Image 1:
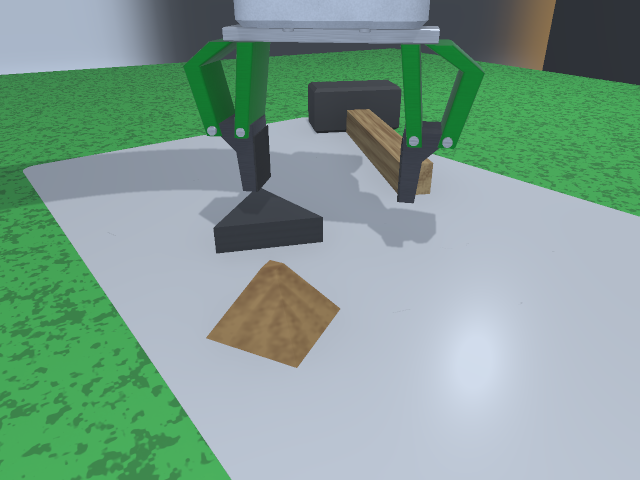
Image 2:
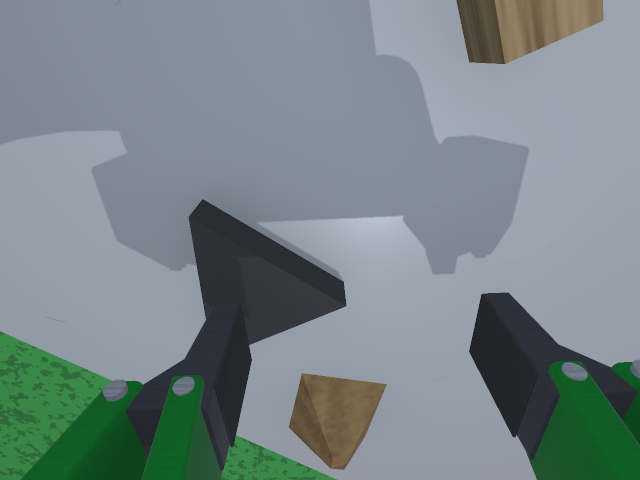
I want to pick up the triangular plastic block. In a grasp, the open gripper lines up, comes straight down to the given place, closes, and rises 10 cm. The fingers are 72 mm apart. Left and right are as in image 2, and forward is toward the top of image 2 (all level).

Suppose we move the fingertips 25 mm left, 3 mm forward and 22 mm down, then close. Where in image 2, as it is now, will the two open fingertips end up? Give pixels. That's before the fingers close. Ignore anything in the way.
[188, 285] and [384, 277]

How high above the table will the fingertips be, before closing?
9 mm

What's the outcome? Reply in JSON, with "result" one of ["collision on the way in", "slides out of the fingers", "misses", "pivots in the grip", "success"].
{"result": "success"}
